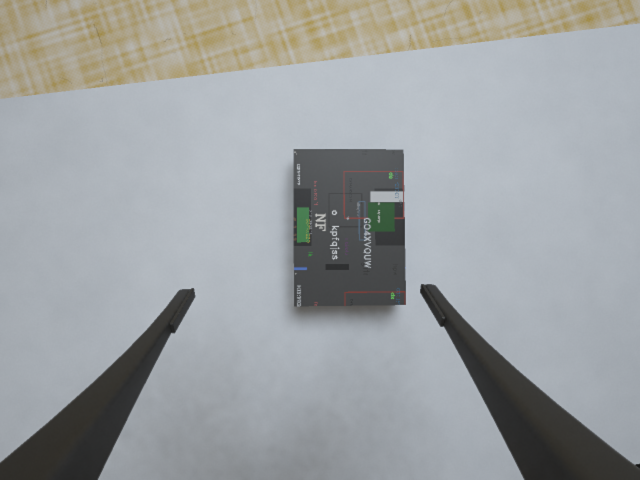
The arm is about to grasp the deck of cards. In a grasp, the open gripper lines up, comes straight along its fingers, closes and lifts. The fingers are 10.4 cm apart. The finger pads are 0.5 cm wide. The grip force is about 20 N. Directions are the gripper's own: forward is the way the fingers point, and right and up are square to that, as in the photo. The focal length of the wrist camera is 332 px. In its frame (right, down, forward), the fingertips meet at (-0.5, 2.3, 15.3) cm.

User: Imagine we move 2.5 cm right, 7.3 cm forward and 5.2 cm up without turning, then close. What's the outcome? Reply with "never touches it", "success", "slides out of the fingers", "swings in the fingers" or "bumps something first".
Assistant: never touches it

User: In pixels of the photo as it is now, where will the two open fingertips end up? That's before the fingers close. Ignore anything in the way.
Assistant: (261, 151) and (432, 150)

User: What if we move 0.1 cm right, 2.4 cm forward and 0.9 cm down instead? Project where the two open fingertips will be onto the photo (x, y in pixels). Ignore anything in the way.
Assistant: (212, 282) and (405, 278)

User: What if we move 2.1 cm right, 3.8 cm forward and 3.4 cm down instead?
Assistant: (258, 306) and (427, 302)

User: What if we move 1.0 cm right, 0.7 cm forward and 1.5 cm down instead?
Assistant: (224, 309) and (432, 305)

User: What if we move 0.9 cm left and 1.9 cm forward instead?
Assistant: (188, 272) and (391, 269)

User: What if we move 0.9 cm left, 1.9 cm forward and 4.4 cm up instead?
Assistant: (173, 187) and (398, 185)

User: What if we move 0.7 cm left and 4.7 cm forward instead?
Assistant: (207, 249) and (383, 247)

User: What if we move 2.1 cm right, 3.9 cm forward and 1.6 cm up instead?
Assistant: (251, 228) and (438, 225)
